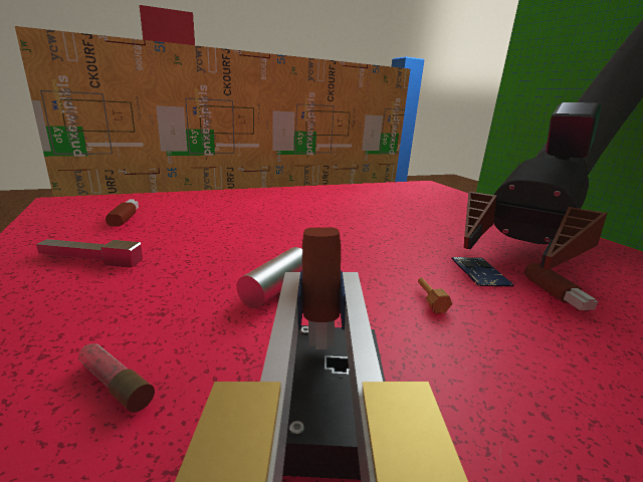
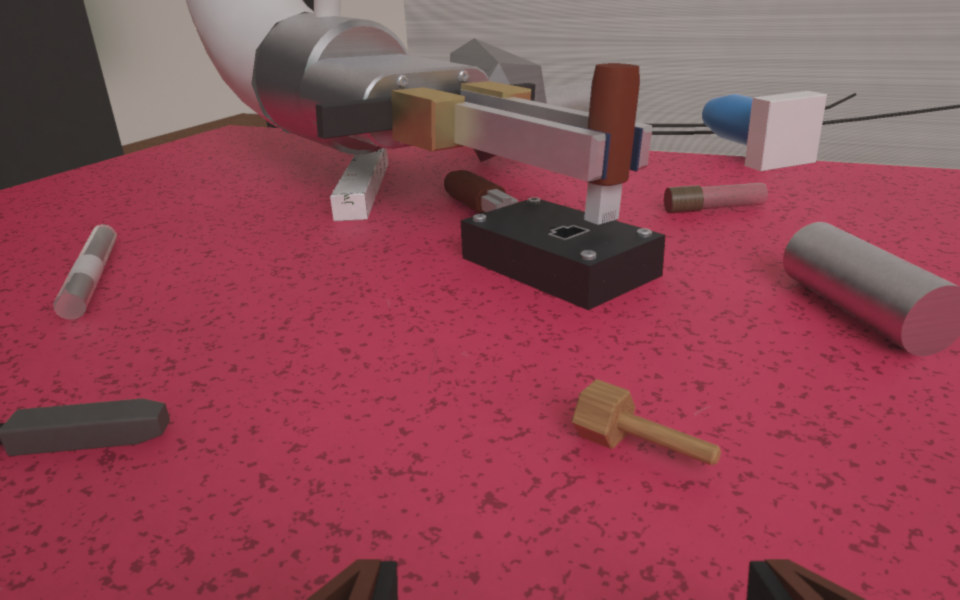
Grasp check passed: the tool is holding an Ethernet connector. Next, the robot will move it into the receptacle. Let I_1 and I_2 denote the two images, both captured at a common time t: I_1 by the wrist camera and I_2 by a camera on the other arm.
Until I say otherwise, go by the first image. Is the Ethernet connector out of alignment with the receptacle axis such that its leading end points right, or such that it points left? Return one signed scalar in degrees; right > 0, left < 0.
3

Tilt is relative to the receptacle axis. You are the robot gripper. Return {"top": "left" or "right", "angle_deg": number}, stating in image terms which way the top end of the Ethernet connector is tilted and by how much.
{"top": "left", "angle_deg": 3}

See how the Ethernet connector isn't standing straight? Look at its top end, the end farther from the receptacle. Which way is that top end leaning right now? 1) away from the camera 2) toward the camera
1

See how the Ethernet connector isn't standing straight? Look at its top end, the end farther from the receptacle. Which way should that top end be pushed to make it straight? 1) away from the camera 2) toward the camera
2

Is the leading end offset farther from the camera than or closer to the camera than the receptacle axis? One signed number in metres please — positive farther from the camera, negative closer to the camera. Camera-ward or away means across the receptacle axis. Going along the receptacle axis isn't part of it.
0.007

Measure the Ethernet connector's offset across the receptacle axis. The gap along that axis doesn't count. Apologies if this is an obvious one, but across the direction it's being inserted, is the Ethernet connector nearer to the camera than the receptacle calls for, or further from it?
further

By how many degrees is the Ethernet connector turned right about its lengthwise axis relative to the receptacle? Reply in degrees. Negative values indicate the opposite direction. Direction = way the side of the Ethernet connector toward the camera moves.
1
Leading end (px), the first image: (321,342)
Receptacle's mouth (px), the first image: (339,363)
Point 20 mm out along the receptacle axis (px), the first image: (343,326)
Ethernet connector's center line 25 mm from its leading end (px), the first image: (321,294)
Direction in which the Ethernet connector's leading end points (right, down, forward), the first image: [0.00, 0.94, 0.33]
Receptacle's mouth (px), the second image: (569,232)
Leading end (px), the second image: (601,219)
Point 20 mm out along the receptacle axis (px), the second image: (569,180)
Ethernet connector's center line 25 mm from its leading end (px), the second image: (608,152)
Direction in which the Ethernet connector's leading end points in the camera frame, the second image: [-0.03, 0.90, 0.43]
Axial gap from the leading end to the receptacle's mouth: 0.005 m
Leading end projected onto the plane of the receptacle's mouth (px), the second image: (600,231)
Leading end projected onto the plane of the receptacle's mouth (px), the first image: (320,350)
